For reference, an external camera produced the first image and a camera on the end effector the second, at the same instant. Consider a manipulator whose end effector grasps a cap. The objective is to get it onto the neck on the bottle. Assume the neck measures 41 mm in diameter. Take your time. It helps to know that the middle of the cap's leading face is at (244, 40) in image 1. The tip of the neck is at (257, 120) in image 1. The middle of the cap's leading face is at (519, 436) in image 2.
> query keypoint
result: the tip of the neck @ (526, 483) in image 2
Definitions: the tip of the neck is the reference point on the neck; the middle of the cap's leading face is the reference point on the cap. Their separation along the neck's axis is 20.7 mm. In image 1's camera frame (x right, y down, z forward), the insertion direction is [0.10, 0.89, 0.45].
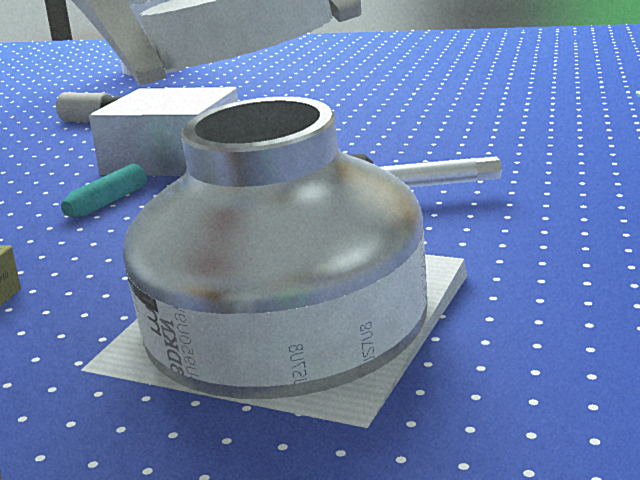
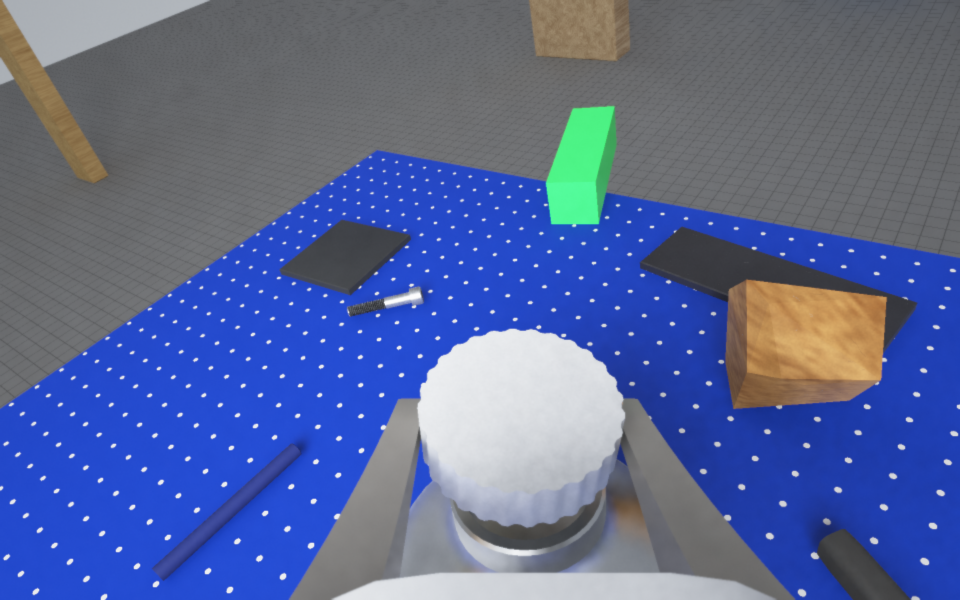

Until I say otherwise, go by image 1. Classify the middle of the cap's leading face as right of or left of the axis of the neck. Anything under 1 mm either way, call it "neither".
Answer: neither

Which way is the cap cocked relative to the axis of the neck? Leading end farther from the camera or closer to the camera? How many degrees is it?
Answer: 5.3° closer

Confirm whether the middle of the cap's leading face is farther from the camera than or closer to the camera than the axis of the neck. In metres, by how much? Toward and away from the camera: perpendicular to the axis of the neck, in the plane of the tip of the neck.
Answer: 0.003 m farther

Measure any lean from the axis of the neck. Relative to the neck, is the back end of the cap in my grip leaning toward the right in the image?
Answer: No
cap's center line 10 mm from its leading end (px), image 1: (233, 1)
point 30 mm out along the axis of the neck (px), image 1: (240, 5)
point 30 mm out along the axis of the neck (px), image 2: (516, 400)
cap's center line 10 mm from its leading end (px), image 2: (520, 410)
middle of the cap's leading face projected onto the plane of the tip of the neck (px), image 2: (525, 491)
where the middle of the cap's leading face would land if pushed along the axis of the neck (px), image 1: (255, 117)
